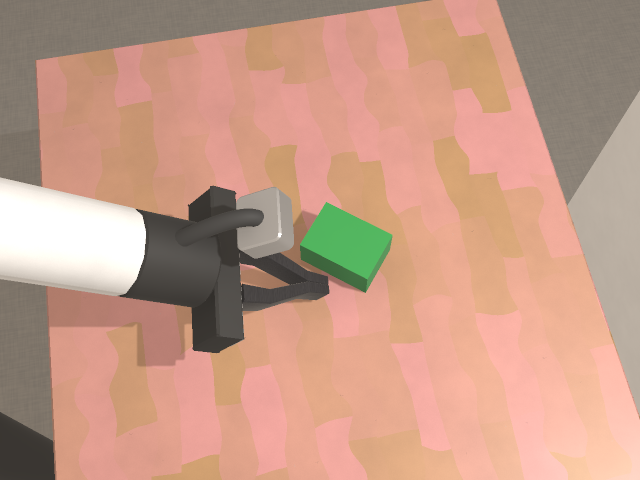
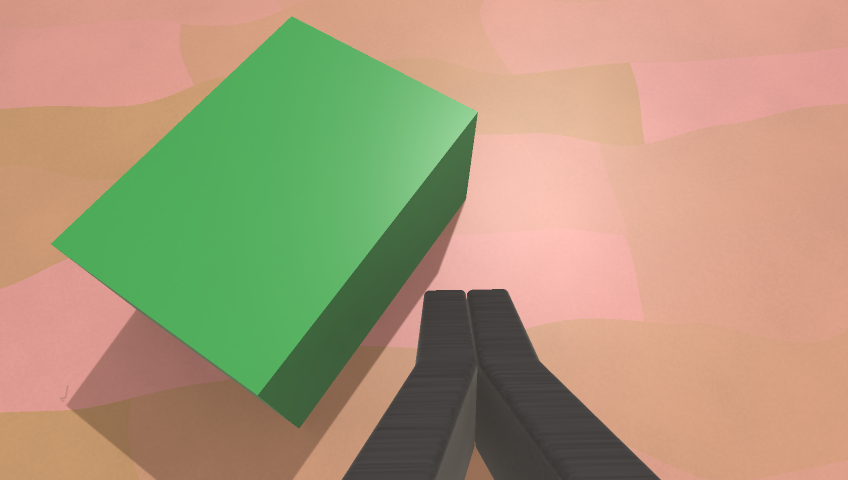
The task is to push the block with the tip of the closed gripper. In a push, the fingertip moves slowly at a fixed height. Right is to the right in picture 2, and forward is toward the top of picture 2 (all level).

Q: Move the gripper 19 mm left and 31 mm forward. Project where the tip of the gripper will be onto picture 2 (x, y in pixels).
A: (381, 205)

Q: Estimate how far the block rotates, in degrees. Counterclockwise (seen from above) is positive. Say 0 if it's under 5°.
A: 21

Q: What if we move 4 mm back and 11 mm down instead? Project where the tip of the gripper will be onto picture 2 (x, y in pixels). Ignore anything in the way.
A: (462, 363)

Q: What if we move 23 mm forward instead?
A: (462, 236)
